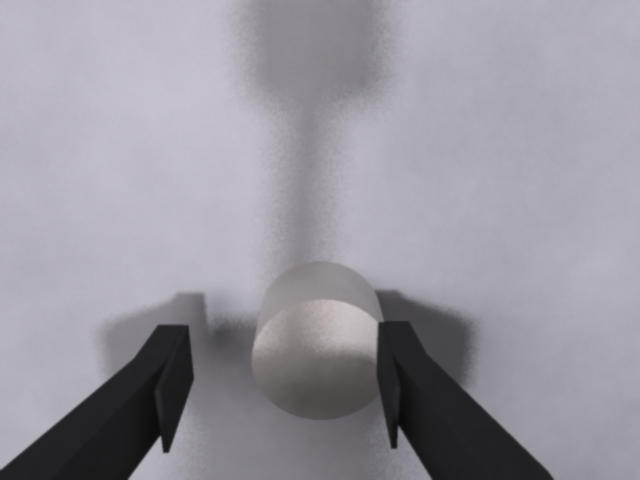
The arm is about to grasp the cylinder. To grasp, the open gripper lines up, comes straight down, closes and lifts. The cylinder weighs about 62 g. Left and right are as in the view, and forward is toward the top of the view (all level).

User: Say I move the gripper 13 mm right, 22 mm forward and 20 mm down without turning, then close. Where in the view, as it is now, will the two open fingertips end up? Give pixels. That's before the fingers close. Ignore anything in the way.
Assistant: (233, 271) and (408, 269)

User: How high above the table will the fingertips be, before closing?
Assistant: 17 mm

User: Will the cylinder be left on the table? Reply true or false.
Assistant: true
